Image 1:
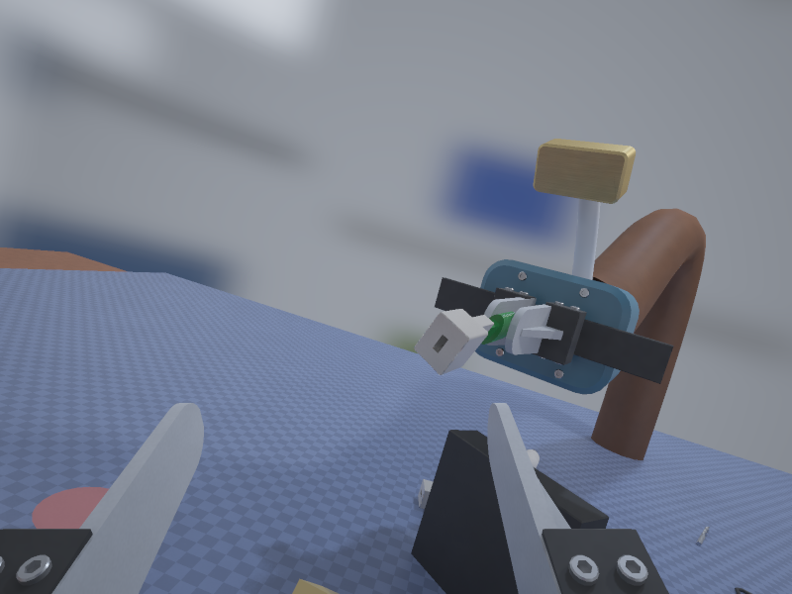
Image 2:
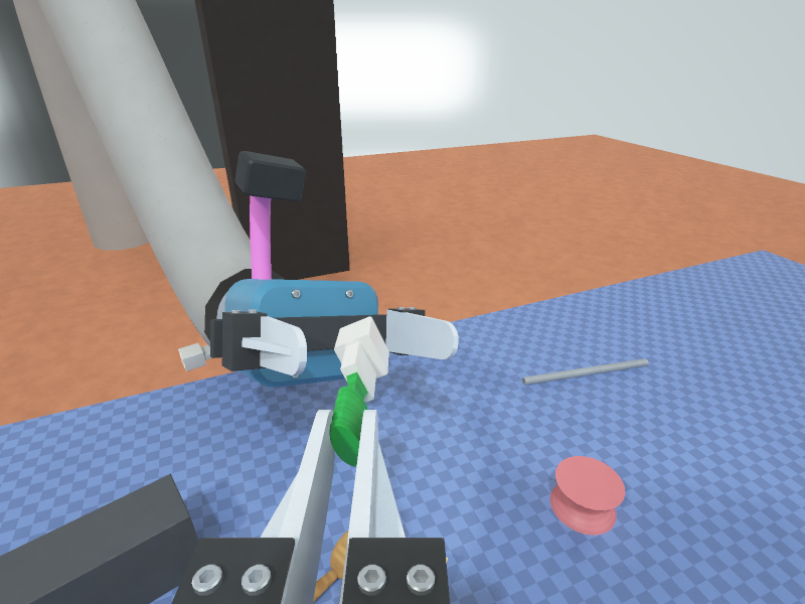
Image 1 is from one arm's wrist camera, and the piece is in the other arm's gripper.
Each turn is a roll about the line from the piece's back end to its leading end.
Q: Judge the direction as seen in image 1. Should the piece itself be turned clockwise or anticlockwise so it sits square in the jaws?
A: anticlockwise
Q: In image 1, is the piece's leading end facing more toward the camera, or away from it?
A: toward
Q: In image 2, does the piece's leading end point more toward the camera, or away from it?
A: away
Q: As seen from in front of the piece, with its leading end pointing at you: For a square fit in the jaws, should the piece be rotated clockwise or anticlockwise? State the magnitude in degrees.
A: anticlockwise, 24°
